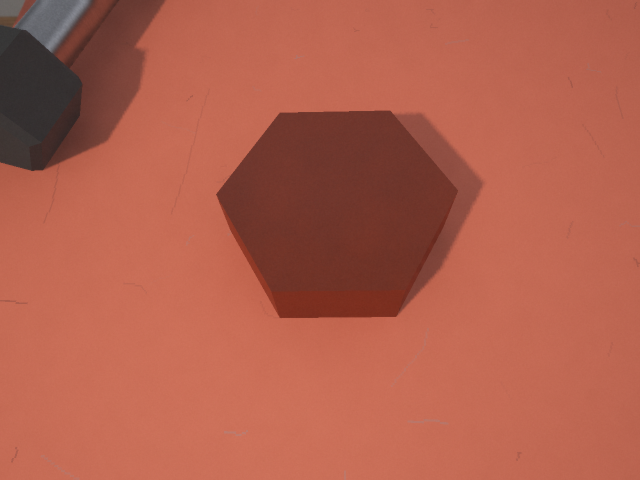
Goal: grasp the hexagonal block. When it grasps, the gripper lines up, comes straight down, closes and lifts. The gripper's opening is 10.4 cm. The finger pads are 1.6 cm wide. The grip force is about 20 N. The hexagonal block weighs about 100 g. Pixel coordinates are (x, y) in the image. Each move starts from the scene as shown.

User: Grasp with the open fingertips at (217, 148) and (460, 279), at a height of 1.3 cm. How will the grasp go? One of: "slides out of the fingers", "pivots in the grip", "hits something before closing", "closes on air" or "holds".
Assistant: holds

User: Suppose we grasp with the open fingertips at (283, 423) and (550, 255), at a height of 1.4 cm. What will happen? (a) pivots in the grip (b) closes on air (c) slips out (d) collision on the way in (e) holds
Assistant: b

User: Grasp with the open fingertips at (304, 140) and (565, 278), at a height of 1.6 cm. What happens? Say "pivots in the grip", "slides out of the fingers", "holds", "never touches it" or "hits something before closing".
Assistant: hits something before closing

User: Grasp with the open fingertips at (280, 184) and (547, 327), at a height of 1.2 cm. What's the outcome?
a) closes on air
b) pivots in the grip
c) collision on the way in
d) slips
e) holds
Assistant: c

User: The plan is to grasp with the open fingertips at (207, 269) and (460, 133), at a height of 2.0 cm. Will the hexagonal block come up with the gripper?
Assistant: Yes

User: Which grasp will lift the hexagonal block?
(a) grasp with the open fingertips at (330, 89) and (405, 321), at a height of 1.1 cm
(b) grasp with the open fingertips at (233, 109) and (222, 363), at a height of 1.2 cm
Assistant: (a)

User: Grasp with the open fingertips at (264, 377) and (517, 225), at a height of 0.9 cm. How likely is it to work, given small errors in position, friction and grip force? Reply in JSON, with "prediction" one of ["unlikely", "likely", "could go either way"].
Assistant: {"prediction": "unlikely"}

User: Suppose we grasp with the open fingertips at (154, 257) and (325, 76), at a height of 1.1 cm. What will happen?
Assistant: A finger catches its edge, and pushes it aside.

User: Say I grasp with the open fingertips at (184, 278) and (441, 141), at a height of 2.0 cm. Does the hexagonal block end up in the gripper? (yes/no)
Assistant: yes
